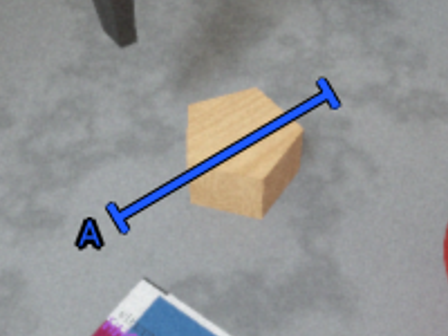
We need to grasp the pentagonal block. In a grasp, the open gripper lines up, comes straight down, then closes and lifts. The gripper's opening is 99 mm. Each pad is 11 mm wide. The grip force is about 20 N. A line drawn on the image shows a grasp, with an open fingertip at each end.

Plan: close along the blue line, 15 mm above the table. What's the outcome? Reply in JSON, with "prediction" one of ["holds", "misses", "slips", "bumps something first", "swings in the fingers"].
{"prediction": "holds"}
